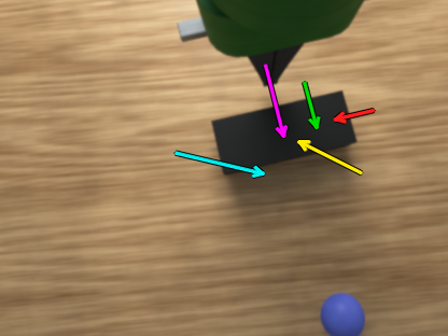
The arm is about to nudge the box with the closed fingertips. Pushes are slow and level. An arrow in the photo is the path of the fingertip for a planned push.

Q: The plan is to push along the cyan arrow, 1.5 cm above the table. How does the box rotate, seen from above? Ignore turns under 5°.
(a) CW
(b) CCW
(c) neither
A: b
